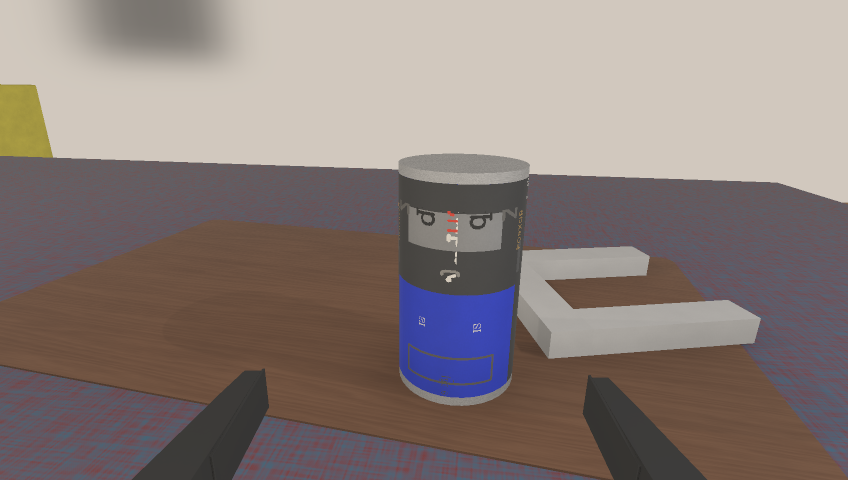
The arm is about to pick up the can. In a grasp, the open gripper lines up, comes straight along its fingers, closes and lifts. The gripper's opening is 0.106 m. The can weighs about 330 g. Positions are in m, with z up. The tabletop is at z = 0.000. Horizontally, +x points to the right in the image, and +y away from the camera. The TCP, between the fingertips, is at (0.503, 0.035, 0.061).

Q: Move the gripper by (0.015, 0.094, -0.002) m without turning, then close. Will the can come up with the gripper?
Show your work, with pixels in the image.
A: Open fingertips: (353, 281) and (552, 284)
Their height above the table: 0.059 m
Way in: clear.
The fingers overlap it by 0.024 m from their tips.
Width at the pads: 0.062 m
Once gripped, the pads press on it about 20° from head-on.
Weight: about 330 g
Center of mass: (459, 273)
The pads can hold that.
Answer: Yes.

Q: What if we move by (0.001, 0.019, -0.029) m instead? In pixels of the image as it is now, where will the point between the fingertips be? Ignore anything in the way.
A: (427, 422)

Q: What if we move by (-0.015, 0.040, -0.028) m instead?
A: (389, 387)

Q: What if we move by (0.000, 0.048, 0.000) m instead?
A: (425, 321)

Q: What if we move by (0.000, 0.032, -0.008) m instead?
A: (425, 358)

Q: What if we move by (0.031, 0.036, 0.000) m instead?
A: (500, 337)
